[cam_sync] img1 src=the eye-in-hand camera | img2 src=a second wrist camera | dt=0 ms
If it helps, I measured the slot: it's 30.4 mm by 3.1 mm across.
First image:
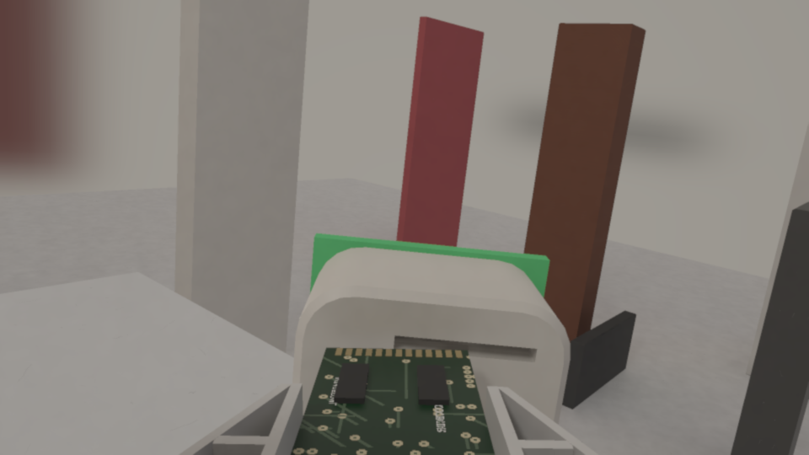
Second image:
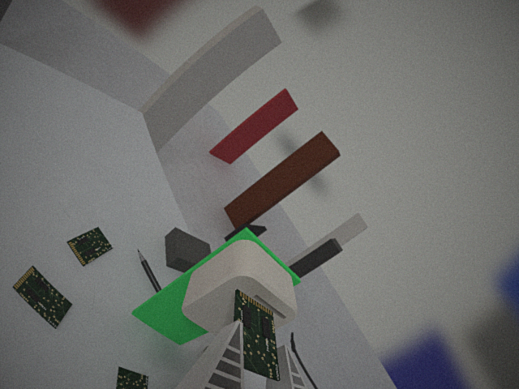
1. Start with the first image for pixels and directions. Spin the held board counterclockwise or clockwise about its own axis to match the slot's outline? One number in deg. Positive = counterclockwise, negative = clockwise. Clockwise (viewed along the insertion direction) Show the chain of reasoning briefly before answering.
Across its tip, its midline runs from [326, 350] to [467, 353]
Matched to the slot, that would run from [326, 345] to [466, 359]
So it's rolled about 5° counterclockwise
Final answer: -5

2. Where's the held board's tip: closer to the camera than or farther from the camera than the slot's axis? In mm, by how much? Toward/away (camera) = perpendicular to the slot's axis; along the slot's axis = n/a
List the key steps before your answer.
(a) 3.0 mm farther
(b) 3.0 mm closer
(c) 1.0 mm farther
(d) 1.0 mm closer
The first image: tip at [396, 352], slot at [465, 349]
The second image: tip at [254, 301], slot at [270, 307]
Let g be the gap along the axis, d the offset away from the first image's camera, and s the offset to the right in the first image
s ≈ -14.2 mm
In the first image it looks -2.7 mm out along the axis: 0.42 g + 0.9 d + 0.12 s = -2.7
In the second image it looks -4.3 mm out along the axis: 0.77 g + 0.49 d + 0.42 s = -4.3
Solving: g = 4.1 mm, d = -3.0 mm
Final answer: b

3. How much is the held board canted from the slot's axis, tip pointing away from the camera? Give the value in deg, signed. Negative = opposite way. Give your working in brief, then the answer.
If it were straight, the held board would be seen about 25° from end-on
It's seen about 23° from end-on
Its rear end leans 25 - 23 = 2° closer to the camera, so its tip points farther from the camera
Final answer: +2
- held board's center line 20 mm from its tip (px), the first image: [395, 398]
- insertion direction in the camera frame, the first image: [-0.01, -0.22, 0.98]
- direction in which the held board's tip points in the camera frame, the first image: [0.00, -0.19, 0.98]
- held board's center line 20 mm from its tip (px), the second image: [255, 328]
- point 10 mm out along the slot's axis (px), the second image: [271, 320]
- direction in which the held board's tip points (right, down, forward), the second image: [-0.05, -0.40, 0.92]
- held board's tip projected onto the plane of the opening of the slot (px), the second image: [254, 296]
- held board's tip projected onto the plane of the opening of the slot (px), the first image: [396, 343]

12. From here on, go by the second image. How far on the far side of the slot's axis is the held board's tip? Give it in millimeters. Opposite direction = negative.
-11.3

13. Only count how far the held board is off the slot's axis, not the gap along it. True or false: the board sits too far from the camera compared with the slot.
False
